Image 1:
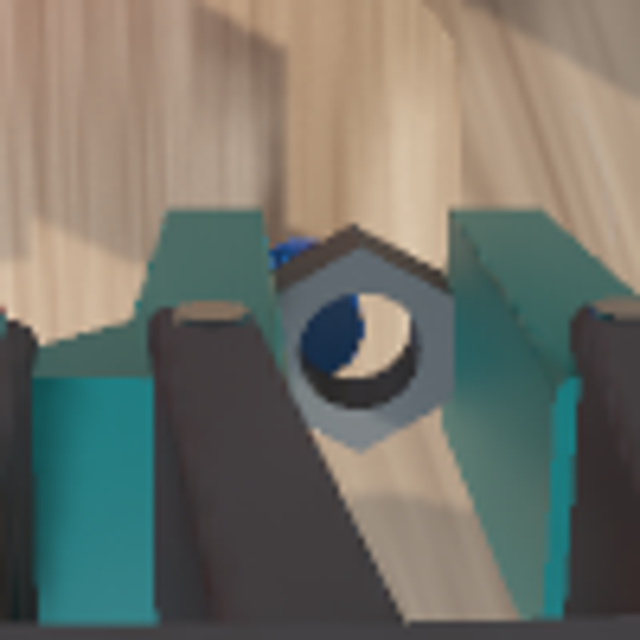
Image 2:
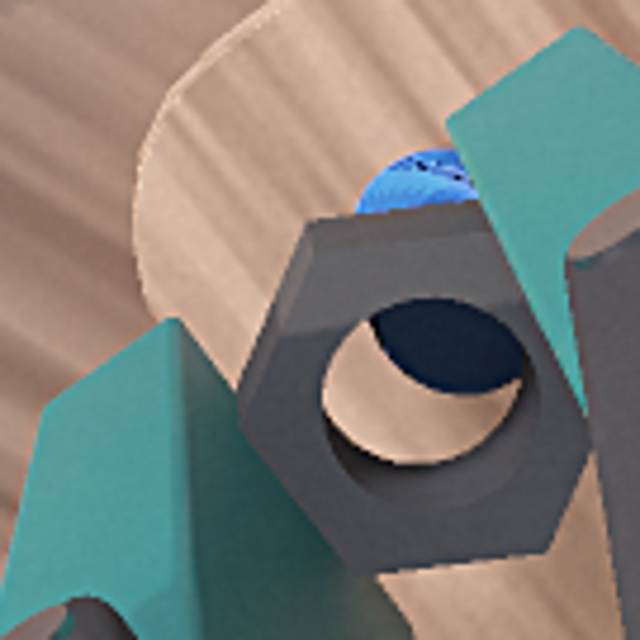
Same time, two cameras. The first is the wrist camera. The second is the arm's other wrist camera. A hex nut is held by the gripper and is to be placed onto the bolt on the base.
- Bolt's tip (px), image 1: (311, 330)
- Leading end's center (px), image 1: (352, 322)
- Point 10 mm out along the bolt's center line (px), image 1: (318, 363)
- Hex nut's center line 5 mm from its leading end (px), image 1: (356, 339)
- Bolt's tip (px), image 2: (466, 305)
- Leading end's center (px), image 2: (417, 362)
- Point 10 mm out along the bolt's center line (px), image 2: (487, 357)
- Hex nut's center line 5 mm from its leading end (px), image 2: (425, 386)
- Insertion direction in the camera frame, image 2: [0.00, -0.17, 0.99]
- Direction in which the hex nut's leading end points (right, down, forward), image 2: [0.01, -0.14, 0.99]
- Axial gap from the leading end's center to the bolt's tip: 0 mm
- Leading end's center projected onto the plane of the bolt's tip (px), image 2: (417, 360)
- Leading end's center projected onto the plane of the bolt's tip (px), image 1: (352, 321)

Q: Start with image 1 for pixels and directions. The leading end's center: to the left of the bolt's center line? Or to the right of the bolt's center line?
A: Right

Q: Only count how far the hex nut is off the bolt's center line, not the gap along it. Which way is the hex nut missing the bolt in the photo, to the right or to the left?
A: It's missing it to the right.

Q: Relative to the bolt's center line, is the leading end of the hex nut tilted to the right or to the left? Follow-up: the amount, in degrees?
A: Right, 1°

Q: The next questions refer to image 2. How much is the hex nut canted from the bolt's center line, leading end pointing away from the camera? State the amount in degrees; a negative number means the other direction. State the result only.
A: 2

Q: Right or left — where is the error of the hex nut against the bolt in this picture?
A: Left

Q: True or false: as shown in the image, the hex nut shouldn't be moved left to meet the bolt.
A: True
